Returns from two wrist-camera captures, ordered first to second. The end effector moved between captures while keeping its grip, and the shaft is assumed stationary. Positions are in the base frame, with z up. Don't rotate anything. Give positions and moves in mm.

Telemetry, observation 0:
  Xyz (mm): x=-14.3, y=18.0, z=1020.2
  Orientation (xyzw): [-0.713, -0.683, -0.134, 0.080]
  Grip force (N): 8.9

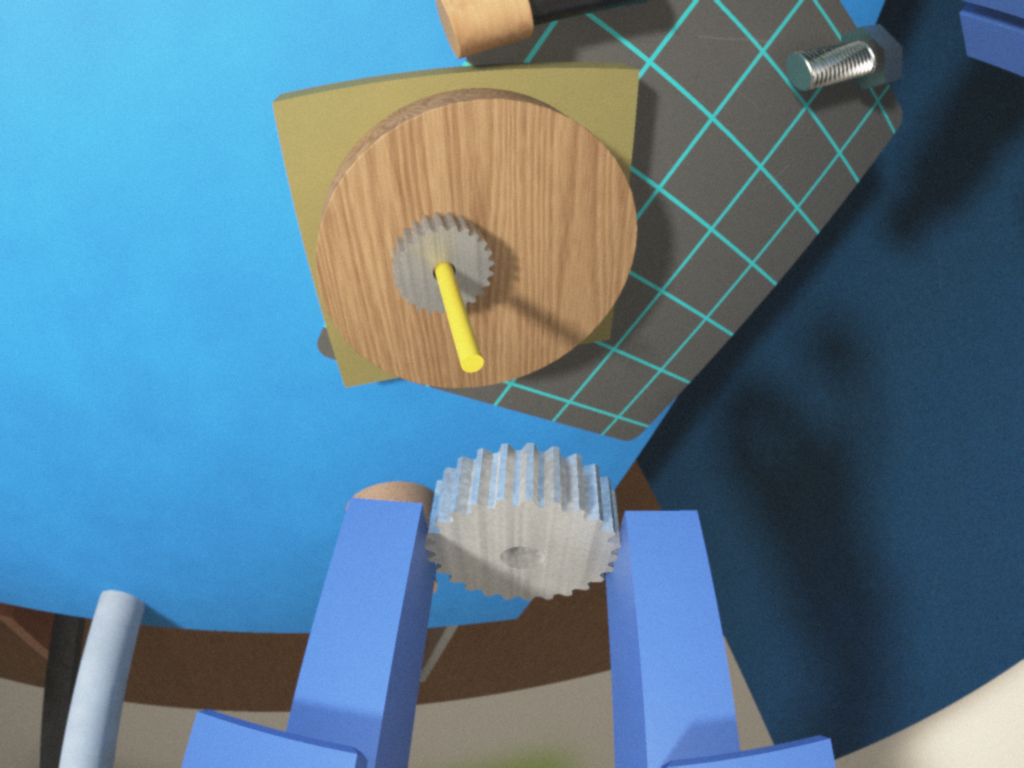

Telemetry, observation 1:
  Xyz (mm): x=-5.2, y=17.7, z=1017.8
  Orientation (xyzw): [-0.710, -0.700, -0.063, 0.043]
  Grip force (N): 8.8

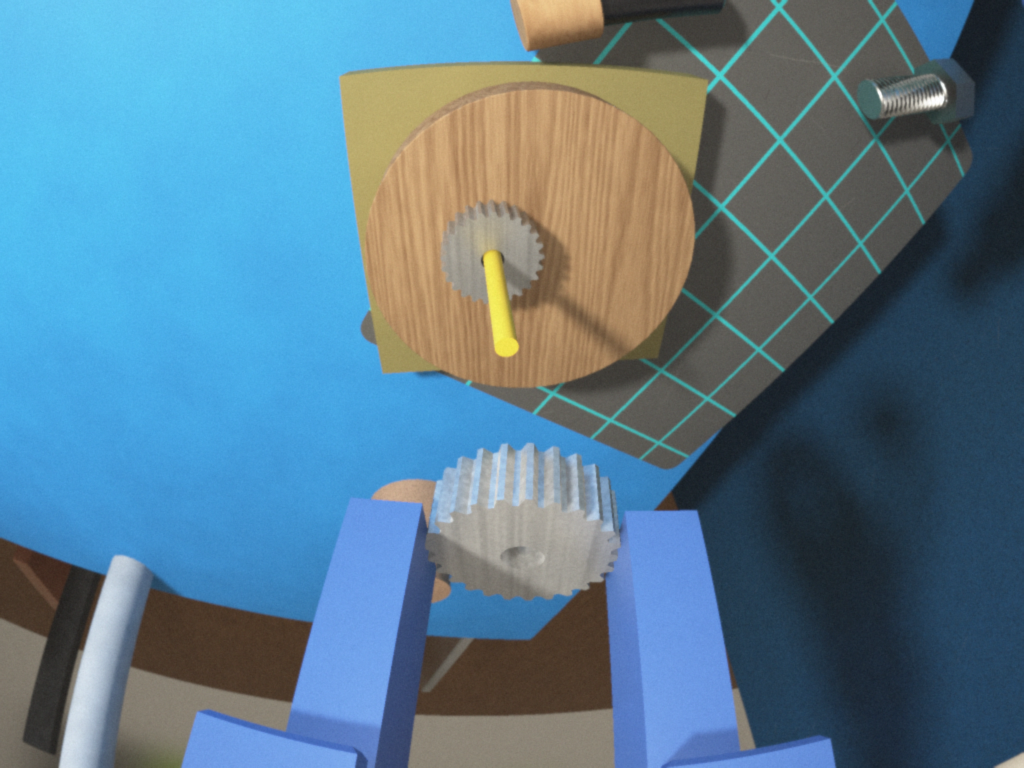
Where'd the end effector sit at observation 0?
x=-14.3, y=18.0, z=1020.2

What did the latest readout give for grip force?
8.8 N

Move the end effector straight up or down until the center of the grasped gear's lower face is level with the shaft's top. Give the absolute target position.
x=-5.2, y=17.7, z=970.2
